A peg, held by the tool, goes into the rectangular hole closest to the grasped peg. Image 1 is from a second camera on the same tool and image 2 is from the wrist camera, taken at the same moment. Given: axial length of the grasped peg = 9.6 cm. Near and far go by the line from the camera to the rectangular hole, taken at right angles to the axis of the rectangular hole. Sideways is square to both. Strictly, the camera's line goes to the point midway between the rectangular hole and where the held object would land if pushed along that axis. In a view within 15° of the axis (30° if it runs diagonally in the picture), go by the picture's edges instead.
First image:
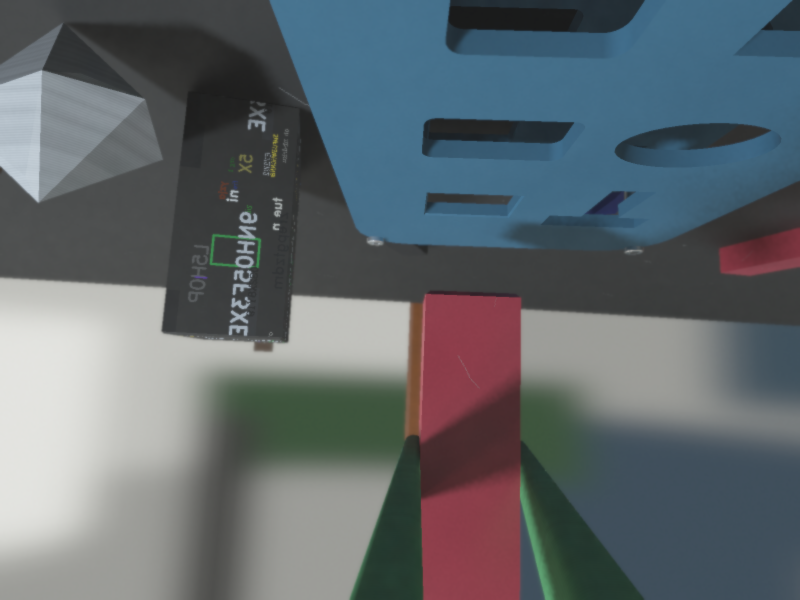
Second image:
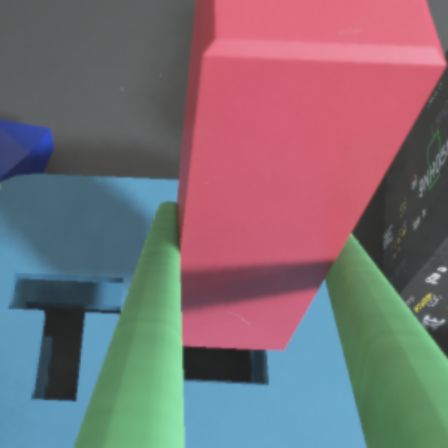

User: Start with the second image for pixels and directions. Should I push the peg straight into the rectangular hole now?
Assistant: Yes. It's lined up and straight, so push it straight in.
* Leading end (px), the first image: [468, 295]
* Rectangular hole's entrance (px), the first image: [470, 206]
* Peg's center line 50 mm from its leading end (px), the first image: [464, 501]
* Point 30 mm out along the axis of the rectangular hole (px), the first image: [468, 320]
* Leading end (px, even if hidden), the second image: [224, 307]
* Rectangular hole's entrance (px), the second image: [215, 341]
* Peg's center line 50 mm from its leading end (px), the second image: [256, 197]
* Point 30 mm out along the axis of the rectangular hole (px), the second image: [227, 297]
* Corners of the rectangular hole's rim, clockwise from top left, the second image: [166, 303], [261, 307], [266, 383], [165, 378]
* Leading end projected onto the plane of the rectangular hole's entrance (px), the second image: [214, 341]
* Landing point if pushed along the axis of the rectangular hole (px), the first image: [470, 206]
